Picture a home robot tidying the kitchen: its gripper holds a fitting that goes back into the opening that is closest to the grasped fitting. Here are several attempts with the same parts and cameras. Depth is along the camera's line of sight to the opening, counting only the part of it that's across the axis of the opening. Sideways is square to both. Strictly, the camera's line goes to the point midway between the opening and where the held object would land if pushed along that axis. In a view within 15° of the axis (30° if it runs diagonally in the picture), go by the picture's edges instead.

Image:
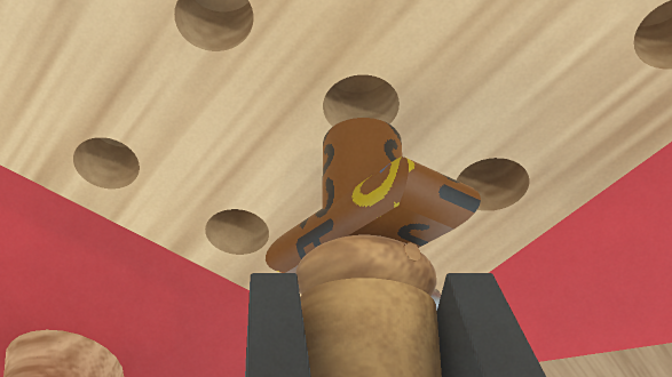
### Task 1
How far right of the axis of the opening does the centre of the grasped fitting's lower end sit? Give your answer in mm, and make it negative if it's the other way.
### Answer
-0.2
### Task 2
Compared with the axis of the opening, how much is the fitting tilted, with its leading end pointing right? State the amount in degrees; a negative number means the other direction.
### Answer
2
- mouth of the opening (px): (360, 106)
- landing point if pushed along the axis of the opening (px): (359, 106)

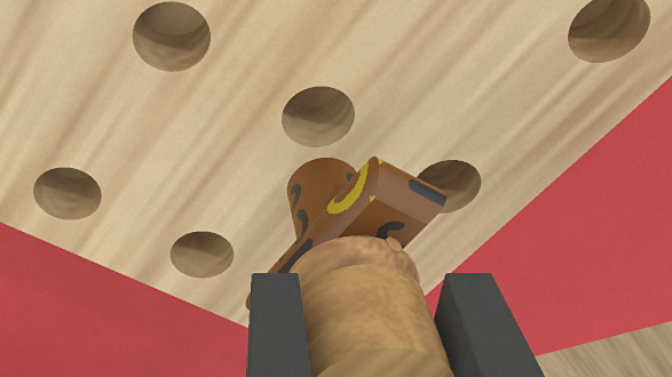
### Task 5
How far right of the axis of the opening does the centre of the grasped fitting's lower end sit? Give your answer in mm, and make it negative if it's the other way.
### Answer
-2.0
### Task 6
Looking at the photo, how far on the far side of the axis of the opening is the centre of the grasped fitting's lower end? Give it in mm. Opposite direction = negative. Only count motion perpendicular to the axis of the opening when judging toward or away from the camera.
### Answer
9.4
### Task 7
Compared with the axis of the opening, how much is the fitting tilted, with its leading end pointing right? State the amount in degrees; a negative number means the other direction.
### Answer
-2
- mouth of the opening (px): (318, 117)
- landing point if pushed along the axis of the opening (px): (316, 152)

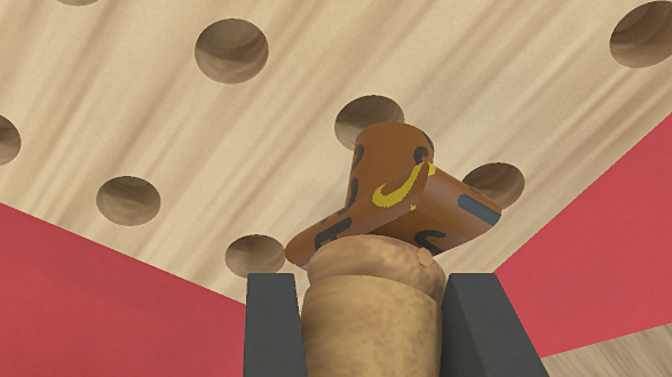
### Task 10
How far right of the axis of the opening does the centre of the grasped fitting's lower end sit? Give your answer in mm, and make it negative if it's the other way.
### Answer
3.8
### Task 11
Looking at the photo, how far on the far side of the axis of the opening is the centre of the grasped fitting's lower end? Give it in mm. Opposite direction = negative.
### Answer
-8.3
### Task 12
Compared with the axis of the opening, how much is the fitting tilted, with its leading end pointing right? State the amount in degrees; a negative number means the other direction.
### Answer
20
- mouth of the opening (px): (369, 124)
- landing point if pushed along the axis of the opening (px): (376, 91)

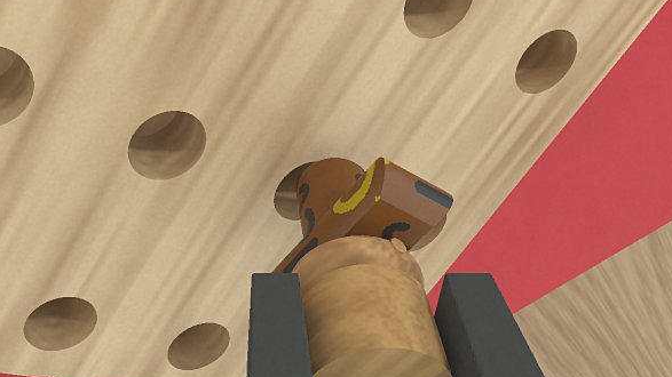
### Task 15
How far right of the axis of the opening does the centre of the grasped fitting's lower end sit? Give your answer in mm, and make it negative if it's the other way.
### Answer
5.0
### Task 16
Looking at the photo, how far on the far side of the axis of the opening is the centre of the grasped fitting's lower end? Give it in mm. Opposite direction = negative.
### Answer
-1.3
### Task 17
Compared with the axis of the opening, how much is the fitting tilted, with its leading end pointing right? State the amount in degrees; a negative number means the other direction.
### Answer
17
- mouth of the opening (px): (307, 191)
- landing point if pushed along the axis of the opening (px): (323, 174)

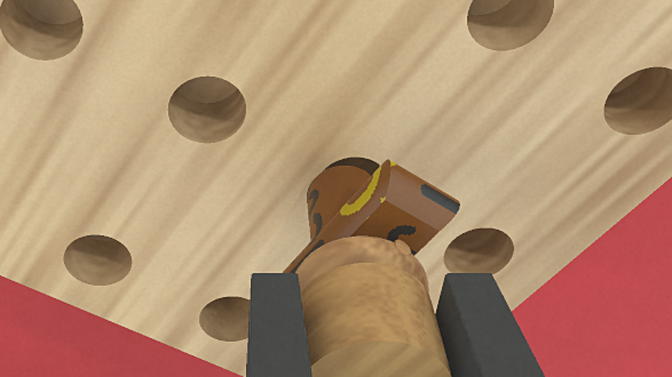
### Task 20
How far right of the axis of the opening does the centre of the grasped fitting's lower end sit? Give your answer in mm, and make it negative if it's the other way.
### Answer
-2.2
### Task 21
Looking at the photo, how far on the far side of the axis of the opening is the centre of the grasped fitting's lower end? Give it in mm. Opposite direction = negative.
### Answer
-0.7
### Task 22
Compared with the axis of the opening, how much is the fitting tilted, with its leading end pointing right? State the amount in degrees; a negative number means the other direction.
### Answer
2
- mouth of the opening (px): (351, 187)
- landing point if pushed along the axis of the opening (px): (340, 186)

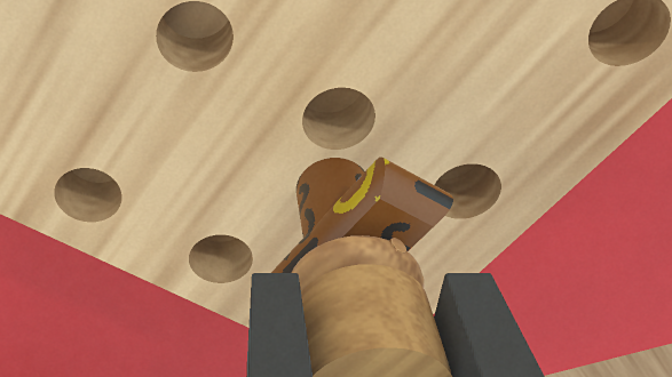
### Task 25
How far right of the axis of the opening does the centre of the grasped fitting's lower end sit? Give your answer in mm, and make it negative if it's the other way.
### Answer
-4.6
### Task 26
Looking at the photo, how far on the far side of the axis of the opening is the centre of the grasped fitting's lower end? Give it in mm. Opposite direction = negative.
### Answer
8.3
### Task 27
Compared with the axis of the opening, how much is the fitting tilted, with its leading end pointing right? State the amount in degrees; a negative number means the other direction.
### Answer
0
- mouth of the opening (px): (338, 119)
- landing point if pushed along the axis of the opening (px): (325, 154)

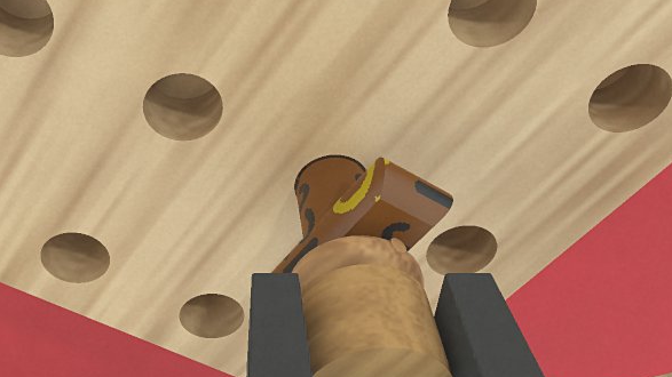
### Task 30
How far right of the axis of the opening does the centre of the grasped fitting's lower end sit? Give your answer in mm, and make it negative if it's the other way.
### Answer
0.0
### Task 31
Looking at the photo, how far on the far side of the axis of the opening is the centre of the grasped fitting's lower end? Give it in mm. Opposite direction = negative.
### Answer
0.0
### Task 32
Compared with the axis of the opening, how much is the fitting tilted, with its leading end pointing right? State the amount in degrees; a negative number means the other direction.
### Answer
0
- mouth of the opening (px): (331, 184)
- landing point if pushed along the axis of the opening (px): (331, 184)

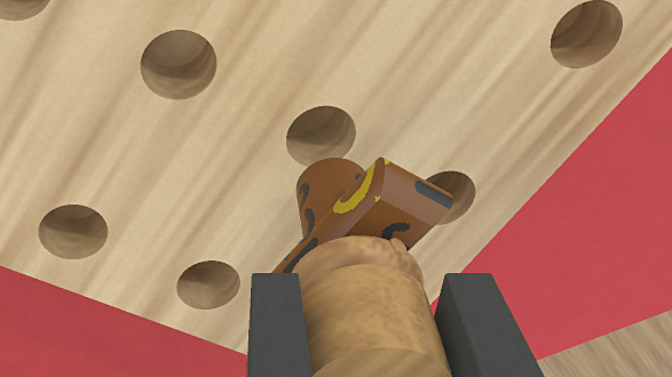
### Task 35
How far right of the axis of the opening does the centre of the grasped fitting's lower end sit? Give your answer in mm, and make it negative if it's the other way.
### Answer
-2.3
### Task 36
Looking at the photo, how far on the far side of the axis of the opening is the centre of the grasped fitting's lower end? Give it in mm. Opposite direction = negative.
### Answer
4.0
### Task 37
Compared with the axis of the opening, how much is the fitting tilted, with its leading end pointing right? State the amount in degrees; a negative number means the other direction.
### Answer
8
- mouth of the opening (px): (321, 137)
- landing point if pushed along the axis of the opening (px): (317, 154)
